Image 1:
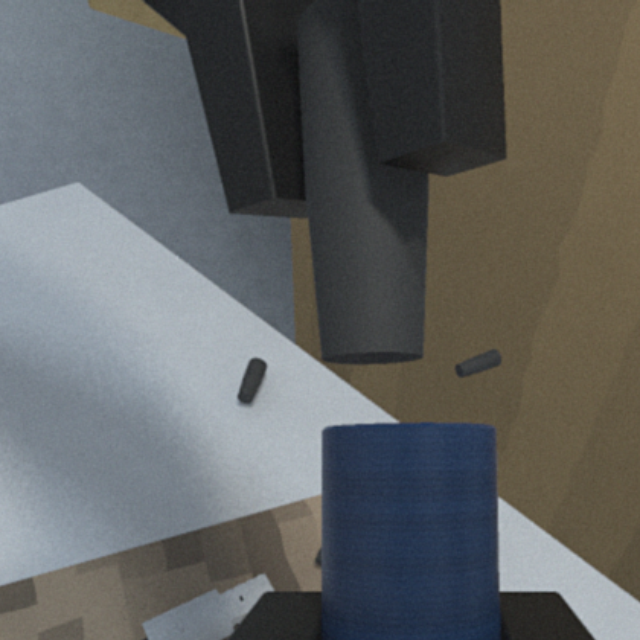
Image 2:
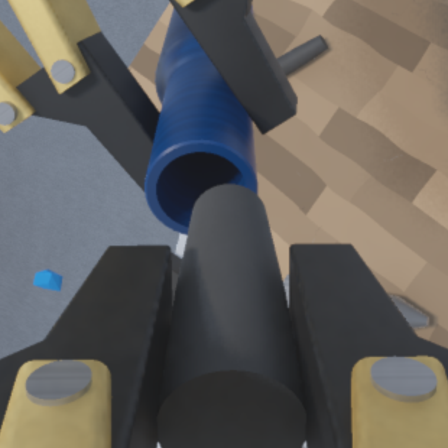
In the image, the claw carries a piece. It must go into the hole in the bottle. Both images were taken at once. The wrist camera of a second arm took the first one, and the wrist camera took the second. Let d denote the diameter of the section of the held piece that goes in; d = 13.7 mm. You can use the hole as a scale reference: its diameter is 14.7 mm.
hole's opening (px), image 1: (408, 426)
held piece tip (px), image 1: (372, 358)
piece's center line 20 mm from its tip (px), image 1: (367, 180)
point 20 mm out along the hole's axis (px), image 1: (407, 242)
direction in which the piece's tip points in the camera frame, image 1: [0.03, 1.00, -0.04]
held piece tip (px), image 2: (229, 216)
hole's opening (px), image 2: (201, 191)
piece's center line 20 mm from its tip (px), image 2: (230, 308)
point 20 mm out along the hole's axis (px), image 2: (195, 273)
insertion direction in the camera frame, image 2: [-0.01, -0.39, 0.92]
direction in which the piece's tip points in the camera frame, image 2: [-0.01, -0.36, 0.93]
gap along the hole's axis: 7.7 mm
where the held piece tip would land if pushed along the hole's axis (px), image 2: (229, 189)
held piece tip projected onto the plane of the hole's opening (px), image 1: (373, 428)
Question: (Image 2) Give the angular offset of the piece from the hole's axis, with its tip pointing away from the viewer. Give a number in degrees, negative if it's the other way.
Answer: 2
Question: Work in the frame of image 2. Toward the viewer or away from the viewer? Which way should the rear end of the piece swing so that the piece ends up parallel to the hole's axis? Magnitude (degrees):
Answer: 2 degrees away
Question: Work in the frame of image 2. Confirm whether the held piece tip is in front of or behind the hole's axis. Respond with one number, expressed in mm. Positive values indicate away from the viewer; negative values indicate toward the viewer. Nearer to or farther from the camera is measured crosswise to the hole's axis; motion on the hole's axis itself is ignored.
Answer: -0.6
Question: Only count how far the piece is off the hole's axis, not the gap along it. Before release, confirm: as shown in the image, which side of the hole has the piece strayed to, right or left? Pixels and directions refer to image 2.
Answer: Right
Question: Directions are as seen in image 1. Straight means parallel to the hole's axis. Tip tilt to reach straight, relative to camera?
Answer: 2° toward the camera.
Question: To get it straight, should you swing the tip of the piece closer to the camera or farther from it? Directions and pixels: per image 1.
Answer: closer
